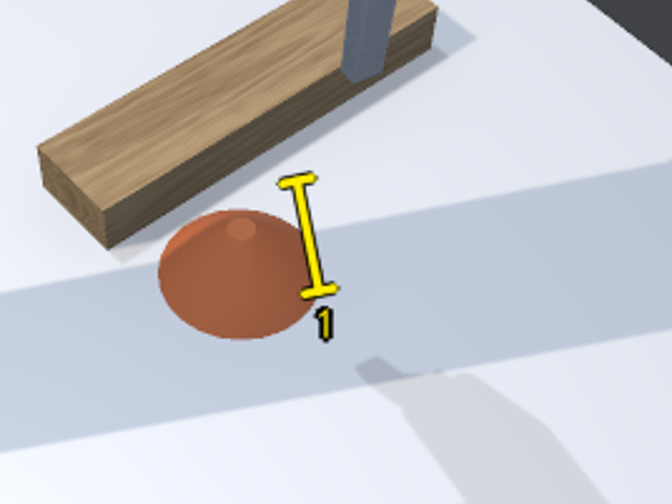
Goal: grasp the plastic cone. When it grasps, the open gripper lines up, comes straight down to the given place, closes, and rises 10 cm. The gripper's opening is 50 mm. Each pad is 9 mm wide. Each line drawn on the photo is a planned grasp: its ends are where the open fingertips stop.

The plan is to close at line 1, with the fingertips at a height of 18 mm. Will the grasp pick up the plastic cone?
No.
